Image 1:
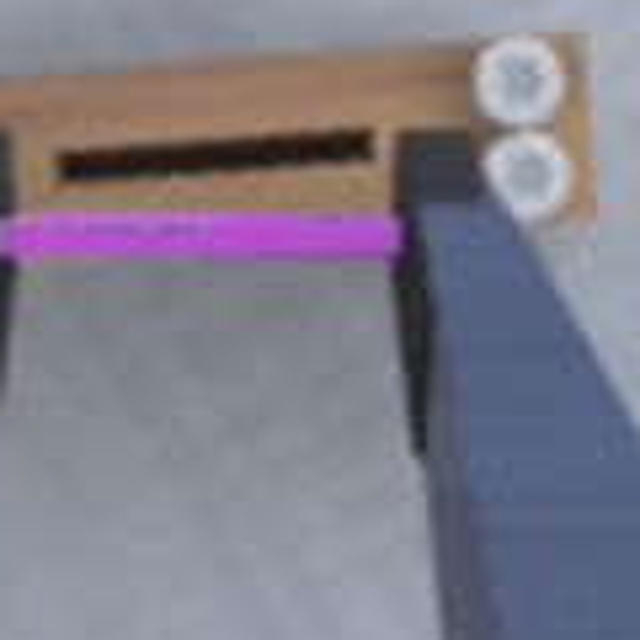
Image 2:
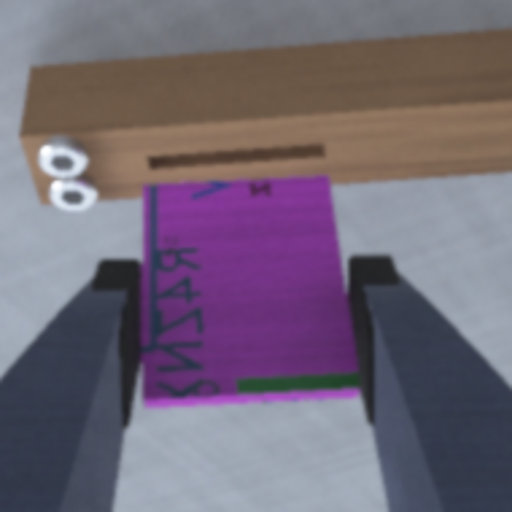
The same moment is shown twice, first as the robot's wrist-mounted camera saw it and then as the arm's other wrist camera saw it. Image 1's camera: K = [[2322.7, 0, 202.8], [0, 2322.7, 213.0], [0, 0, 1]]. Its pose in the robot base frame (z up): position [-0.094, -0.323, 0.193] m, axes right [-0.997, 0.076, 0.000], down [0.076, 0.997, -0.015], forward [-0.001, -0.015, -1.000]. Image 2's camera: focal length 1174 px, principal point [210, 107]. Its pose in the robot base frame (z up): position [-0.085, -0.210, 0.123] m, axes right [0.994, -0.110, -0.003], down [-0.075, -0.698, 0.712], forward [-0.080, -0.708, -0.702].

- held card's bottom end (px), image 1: [215, 226]
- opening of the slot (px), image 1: [214, 156]
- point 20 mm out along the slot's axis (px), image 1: [215, 144]
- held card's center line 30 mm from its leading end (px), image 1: [197, 238]
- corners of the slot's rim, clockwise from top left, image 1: [53, 150], [372, 126], [375, 161], [56, 186]
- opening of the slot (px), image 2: [236, 156]
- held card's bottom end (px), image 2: [235, 184]
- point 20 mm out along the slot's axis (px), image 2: [238, 274]
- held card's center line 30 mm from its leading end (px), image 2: [250, 383]
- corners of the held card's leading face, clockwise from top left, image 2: [142, 183], [328, 174], [328, 185], [143, 194]
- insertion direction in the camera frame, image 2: [0.00, -0.71, 0.70]
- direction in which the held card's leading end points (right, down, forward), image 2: [-0.04, -0.69, 0.73]
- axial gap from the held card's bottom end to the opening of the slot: 9.8 mm
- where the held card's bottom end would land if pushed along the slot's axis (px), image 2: [235, 129]
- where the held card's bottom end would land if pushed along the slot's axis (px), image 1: [215, 228]
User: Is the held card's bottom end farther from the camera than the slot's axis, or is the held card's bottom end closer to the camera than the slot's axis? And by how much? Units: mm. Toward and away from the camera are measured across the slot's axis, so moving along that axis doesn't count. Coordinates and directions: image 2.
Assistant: closer, 5.5 mm
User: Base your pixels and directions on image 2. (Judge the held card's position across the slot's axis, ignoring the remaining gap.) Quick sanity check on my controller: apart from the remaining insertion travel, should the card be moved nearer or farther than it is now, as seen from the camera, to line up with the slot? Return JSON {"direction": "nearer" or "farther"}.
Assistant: {"direction": "farther"}
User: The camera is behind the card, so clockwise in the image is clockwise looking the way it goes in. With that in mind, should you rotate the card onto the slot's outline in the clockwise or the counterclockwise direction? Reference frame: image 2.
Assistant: Rotate it in the counterclockwise direction.
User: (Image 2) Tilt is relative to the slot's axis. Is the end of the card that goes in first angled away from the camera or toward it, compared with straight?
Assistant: away
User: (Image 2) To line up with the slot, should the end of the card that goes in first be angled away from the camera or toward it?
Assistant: toward
